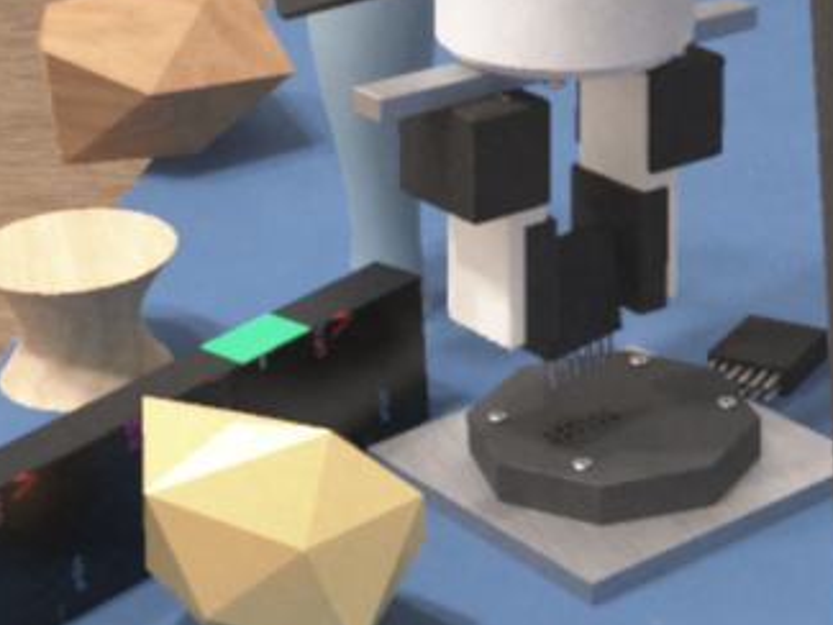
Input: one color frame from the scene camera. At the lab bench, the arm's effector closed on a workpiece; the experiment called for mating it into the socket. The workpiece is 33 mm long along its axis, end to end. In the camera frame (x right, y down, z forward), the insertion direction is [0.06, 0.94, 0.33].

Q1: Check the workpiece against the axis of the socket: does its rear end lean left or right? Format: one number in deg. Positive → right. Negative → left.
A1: -3
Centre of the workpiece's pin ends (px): (578, 370)
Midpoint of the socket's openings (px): (581, 425)
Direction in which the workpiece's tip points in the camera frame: [0.12, 0.92, 0.36]
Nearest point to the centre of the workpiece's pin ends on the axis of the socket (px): (578, 371)
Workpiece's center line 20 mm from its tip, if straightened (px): (575, 292)
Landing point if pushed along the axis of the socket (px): (580, 425)
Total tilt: 4 degrees
